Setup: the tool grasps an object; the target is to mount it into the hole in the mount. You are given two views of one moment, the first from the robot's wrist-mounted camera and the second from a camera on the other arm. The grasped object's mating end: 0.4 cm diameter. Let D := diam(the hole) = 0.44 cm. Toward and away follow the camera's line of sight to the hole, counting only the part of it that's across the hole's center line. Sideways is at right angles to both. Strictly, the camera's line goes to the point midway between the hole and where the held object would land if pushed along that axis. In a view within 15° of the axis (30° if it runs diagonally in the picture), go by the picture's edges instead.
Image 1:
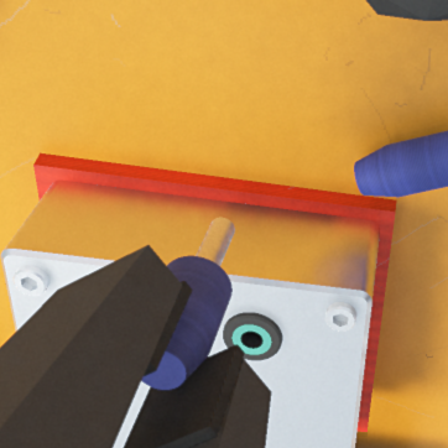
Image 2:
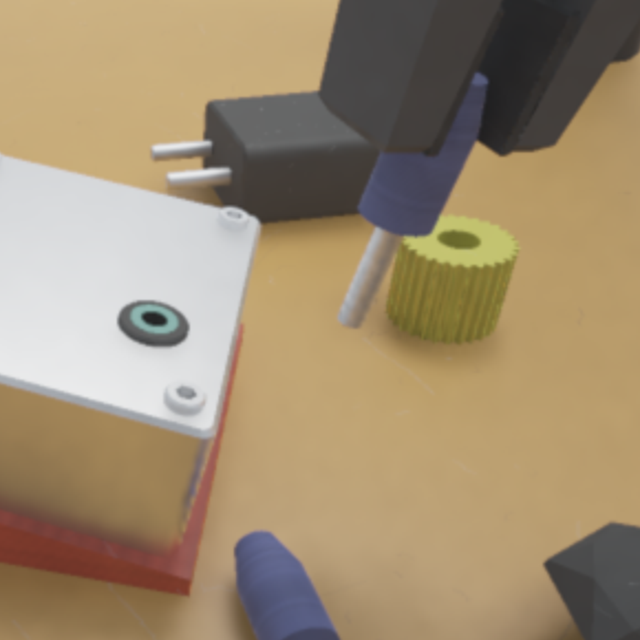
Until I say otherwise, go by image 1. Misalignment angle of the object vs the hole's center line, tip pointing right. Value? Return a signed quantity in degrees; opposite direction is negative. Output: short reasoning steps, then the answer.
Tip at (223, 226)
30 mm back along its center line: (176, 332)
If it were straight, that would be at (180, 338)
The difference has a component of 5.7 px left
At about 7.49 px/mm, that's 5.7 / 7.49 = 0.8 mm
Its rear end leans asin(0.8 / 30) = 2° that way, so its tip points right
Final answer: 2

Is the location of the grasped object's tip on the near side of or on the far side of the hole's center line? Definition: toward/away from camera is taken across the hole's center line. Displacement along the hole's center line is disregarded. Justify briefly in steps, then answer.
Image 1: tip at (223, 226), hole at (251, 339)
Image 2: tip at (348, 323), hole at (154, 319)
Let g be the gap along the axis, d the offset away from image 1's camera, and s the offset to the right in image 1
s ≈ -10.7 mm
In image 1 it looks -17.1 mm out along the axis: 0.65 g + 0.76 d + 0.04 s = -17.1
In image 2 it looks 28.6 mm across the axis (right is positive): -0.95 d - 0.3 s = 28.6
Solving: g = 5.6 mm, d = -26.7 mm
Final answer: Near side

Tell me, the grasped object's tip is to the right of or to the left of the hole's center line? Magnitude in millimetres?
10.7 mm left

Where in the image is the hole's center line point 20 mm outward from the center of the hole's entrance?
(231, 411)

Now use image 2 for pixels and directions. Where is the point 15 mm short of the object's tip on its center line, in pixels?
(387, 237)

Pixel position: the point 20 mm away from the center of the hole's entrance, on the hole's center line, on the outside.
(181, 203)

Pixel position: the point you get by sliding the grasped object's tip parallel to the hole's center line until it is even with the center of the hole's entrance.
(337, 352)

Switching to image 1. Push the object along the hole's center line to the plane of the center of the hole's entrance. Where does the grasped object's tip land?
(229, 209)

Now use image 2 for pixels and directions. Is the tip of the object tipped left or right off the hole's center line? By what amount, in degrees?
2 degrees left
